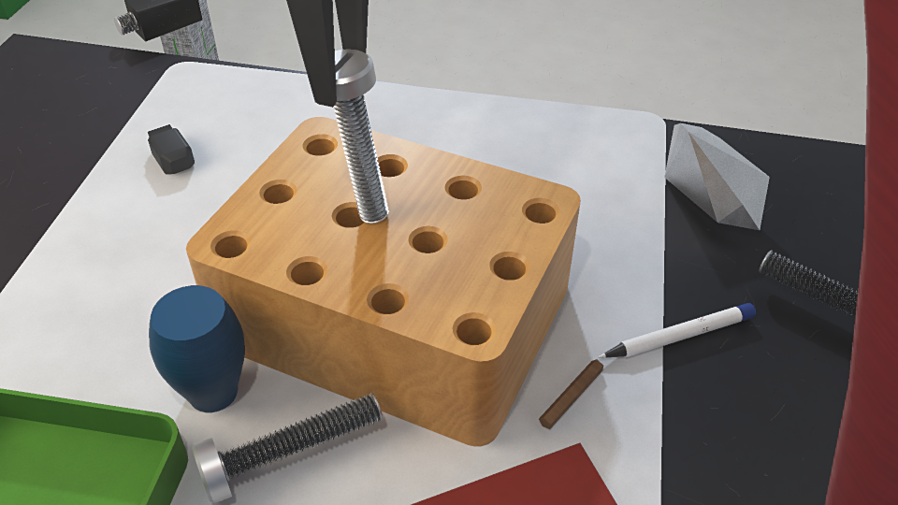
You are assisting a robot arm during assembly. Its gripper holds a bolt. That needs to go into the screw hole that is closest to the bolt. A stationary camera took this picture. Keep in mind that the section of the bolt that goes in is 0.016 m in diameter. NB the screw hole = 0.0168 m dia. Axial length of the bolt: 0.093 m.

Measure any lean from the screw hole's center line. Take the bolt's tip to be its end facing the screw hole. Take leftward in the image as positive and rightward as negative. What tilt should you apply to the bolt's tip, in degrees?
6.4°
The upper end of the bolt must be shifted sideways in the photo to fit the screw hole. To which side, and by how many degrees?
Right, 6.4°
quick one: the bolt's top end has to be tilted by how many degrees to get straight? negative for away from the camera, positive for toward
+3.4°
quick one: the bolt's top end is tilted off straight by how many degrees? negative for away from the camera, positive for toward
-3.4°
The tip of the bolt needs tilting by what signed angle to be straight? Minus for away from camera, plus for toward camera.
-3.4°
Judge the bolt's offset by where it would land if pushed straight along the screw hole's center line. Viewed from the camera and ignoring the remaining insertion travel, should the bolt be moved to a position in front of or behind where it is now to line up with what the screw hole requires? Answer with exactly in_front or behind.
behind
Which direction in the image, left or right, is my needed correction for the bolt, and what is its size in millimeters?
Left, 12.5 mm
